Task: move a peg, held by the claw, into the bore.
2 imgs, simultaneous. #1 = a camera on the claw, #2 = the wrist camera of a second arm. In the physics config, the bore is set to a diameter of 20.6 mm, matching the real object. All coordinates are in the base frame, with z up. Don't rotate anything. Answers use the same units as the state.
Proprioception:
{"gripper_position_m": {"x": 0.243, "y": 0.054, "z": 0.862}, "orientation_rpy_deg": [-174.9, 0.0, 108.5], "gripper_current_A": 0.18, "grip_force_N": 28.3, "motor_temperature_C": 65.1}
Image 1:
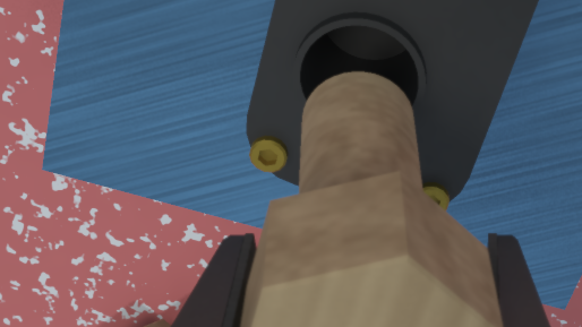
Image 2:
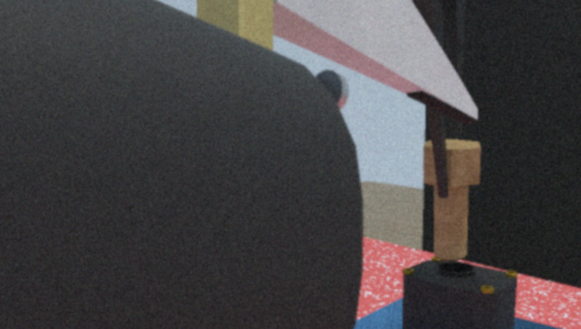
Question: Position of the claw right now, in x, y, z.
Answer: {"x": 0.243, "y": 0.054, "z": 0.862}
